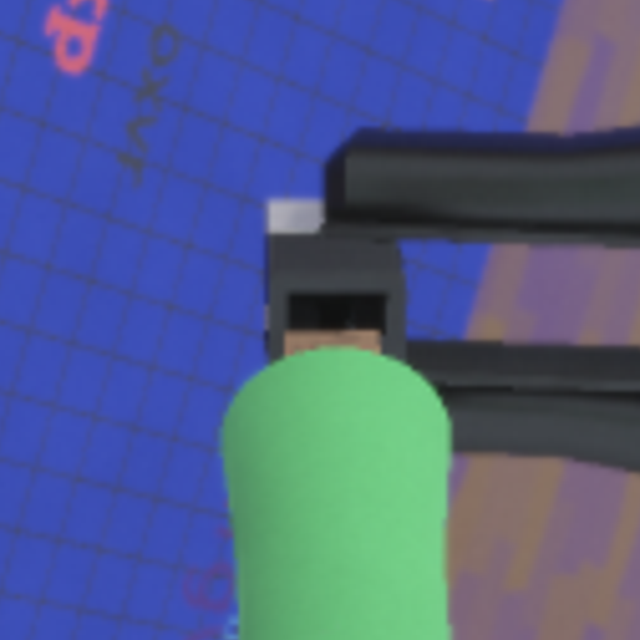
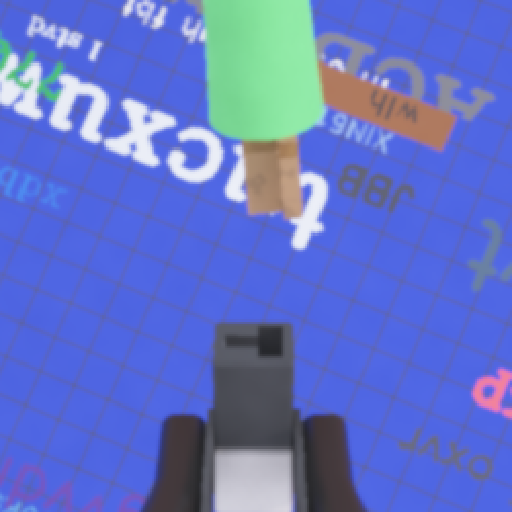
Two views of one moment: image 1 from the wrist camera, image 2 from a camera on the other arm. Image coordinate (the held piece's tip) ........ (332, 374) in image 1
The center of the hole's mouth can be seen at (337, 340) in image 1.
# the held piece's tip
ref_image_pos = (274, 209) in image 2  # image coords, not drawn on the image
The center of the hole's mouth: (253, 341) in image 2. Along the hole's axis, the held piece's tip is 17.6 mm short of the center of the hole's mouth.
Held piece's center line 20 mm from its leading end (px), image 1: (337, 489)
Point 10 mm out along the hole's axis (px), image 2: (253, 270)
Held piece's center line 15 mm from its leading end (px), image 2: (263, 86)
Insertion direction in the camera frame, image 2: [0.00, 0.82, 0.58]
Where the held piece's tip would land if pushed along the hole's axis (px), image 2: (274, 337)
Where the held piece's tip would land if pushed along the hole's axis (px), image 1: (325, 307)

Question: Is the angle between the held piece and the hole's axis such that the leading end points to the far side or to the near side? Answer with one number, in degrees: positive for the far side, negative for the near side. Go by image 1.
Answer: -5

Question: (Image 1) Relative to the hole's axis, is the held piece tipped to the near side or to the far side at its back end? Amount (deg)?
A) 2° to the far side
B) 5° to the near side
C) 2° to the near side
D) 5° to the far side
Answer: D

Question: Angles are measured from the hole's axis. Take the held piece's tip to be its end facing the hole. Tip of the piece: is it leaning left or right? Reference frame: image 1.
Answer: Right.

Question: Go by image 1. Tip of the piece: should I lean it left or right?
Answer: Left.

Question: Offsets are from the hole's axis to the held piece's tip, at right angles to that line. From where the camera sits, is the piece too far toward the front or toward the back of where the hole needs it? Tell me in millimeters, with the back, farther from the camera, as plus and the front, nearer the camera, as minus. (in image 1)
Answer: -2.6 mm

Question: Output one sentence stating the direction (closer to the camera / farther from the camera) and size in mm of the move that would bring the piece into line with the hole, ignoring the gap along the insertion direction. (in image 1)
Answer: Move it 2.6 mm farther from the camera.

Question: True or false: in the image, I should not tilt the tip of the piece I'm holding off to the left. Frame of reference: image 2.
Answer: False

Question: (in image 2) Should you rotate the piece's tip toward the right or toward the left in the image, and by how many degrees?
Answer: Toward the left, 5°
